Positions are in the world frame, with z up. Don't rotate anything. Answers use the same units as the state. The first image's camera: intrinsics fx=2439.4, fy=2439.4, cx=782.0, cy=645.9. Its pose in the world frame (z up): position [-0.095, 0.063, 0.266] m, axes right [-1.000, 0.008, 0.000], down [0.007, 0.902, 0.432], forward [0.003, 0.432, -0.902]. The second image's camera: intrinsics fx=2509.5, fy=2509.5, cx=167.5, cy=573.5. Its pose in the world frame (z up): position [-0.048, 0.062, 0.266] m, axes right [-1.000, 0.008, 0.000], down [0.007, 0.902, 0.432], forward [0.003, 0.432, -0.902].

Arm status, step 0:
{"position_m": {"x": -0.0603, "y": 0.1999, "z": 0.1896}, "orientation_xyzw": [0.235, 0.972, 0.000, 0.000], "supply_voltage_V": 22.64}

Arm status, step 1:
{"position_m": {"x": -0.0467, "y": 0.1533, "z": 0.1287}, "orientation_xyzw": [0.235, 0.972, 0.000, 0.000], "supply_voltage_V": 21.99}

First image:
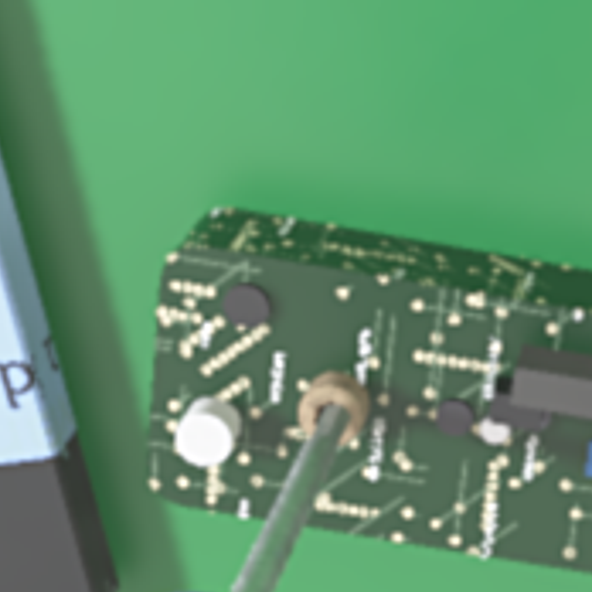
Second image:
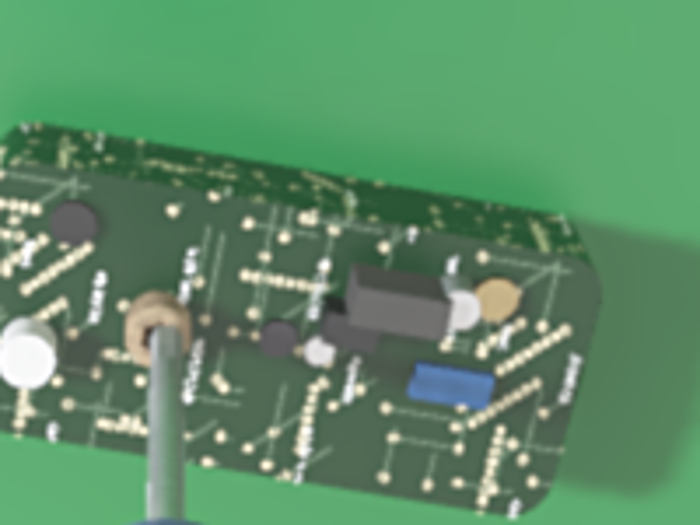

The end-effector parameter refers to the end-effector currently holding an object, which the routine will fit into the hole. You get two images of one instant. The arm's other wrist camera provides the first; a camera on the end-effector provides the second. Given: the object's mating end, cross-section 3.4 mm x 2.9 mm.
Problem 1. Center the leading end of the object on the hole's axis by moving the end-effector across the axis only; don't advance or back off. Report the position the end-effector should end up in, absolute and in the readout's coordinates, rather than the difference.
{"x": -0.0458, "y": 0.1539, "z": 0.1287}
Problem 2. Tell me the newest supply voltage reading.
21.99 V
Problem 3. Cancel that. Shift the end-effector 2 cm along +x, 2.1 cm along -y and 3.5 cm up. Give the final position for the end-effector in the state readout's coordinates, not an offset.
{"x": -0.0267, "y": 0.1323, "z": 0.1637}
